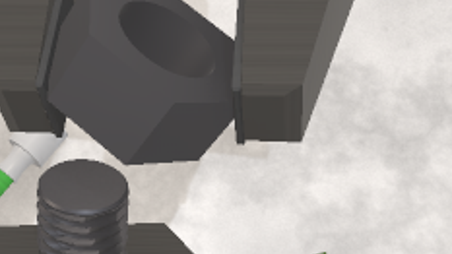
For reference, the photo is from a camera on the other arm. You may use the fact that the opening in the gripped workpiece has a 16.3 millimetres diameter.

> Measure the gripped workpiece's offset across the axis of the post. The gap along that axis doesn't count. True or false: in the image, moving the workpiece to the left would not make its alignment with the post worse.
True
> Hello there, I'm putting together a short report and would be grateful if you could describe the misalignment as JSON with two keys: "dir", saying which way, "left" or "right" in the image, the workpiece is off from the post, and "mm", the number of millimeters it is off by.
{"dir": "right", "mm": 6.1}
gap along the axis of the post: 17.4 mm
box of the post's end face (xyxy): [40, 159, 125, 210]
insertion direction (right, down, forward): [0.03, 0.87, 0.49]
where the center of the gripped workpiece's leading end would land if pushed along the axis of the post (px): [118, 189]
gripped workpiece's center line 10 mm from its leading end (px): [155, 55]
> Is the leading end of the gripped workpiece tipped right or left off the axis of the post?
left
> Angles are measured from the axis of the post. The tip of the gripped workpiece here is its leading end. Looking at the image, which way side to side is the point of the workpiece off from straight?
Left
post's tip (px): [82, 183]
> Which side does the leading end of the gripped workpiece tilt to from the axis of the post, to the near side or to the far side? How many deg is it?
9° to the far side
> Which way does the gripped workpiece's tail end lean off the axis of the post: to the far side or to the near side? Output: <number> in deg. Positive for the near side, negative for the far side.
+9
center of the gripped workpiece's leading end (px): [122, 100]
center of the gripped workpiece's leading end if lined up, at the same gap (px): [83, 95]
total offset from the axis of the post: 6.2 mm
